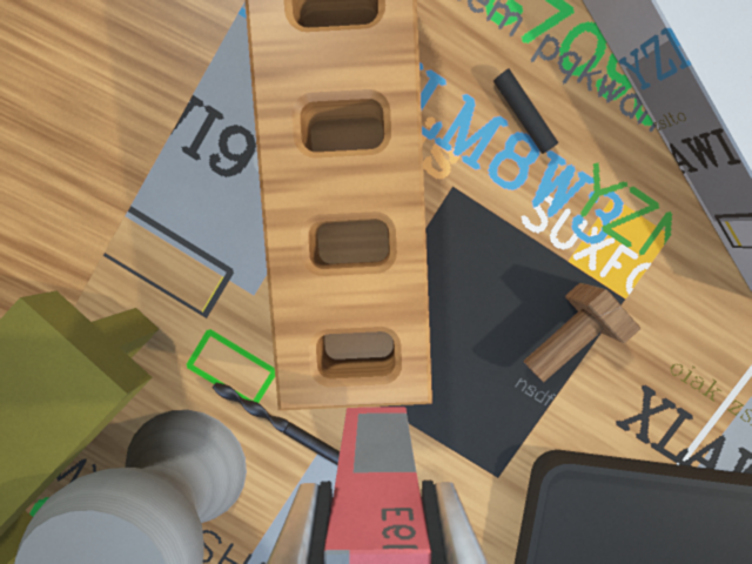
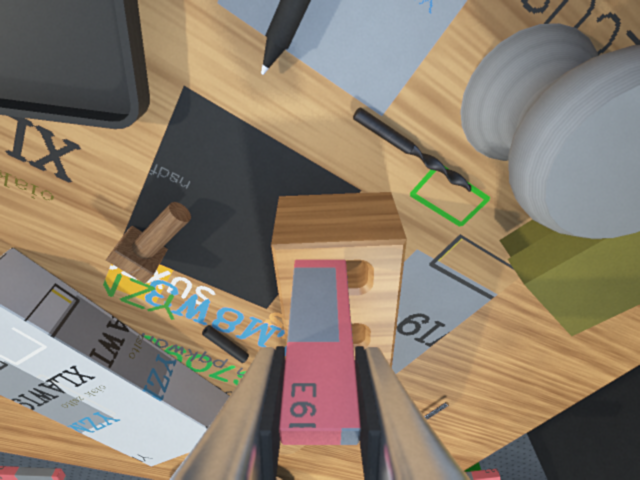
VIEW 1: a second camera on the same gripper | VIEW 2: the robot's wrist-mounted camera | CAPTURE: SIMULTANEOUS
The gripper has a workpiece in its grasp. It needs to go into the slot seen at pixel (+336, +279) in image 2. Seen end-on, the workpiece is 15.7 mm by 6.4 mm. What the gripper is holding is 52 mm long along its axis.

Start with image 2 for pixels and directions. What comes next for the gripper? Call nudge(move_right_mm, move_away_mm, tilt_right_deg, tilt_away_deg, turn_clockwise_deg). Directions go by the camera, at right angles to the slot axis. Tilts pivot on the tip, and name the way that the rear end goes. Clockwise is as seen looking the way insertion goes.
nudge(5.2, 14.1, 1, 0, -3)

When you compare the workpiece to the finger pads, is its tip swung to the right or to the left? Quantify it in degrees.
0°

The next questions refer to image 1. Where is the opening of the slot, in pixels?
(355, 357)

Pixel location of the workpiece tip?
(376, 418)

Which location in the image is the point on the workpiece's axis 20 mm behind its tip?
(376, 457)

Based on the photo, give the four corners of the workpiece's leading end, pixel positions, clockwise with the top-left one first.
(346, 406), (405, 406), (405, 429), (346, 429)

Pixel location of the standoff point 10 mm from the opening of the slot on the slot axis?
(353, 368)

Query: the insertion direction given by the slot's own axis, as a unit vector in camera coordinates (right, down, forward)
[0.01, -0.12, 0.99]

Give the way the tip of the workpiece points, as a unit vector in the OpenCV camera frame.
[0.00, -0.12, 0.99]

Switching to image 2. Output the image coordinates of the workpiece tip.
(320, 266)

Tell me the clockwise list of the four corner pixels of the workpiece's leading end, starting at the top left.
(294, 258), (346, 258), (345, 274), (295, 274)

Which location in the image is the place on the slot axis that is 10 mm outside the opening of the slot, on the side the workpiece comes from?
(337, 299)

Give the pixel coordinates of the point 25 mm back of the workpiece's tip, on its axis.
(320, 330)

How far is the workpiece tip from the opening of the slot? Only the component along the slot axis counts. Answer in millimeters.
9.6 mm

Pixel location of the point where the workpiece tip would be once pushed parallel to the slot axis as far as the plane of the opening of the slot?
(320, 247)

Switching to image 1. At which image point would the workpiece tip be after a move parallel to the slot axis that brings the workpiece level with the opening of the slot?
(376, 403)

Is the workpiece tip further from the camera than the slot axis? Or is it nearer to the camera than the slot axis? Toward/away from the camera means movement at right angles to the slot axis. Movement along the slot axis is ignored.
Further

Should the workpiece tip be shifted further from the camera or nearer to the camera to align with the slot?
Nearer

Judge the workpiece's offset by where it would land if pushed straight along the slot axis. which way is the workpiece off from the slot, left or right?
right

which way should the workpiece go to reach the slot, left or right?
left
